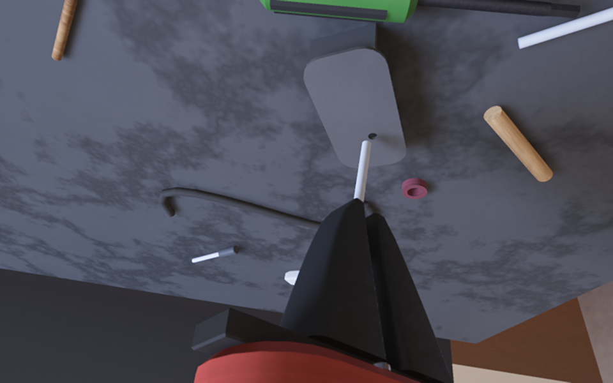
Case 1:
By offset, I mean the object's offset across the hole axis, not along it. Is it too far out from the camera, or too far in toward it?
Too far in toward the camera, 1.7 mm.

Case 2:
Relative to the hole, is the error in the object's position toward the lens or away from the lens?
Toward the lens

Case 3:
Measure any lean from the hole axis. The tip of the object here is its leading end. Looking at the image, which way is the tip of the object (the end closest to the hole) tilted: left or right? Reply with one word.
right

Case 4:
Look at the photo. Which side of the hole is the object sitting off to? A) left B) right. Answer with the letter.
A

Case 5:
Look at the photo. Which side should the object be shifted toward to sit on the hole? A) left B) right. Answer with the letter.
B

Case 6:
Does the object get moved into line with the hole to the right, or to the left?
right
